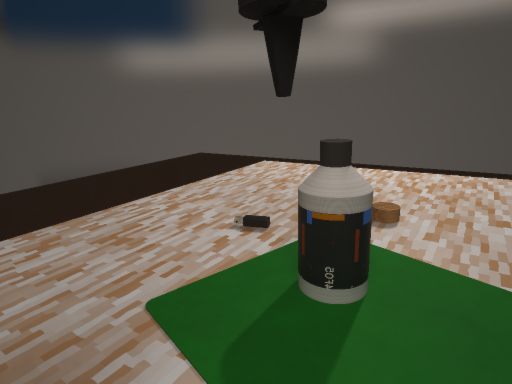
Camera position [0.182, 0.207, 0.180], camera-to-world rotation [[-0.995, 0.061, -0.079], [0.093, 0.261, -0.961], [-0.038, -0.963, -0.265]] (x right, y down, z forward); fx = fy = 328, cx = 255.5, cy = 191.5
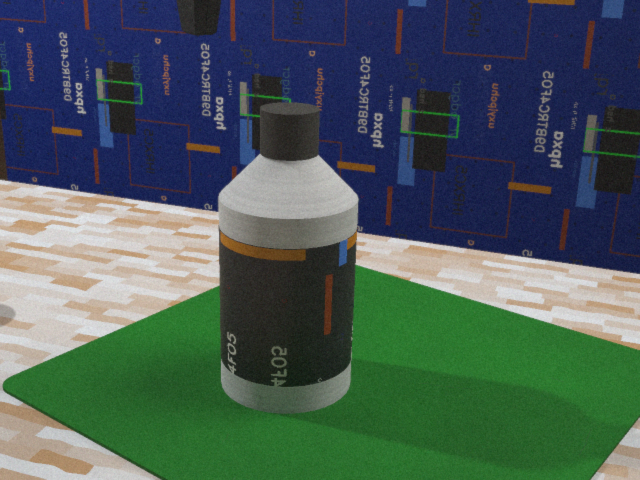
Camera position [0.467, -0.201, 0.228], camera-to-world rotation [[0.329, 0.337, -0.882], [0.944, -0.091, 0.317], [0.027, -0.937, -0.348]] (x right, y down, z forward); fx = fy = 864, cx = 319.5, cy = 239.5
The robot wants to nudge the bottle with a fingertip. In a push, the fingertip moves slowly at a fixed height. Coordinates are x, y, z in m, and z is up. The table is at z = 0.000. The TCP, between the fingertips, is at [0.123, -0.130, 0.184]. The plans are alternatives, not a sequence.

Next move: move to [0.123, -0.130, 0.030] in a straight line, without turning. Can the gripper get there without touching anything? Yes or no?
No

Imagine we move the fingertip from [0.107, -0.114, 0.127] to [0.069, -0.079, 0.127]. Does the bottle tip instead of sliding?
Yes

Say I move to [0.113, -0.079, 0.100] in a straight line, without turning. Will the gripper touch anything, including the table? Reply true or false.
true
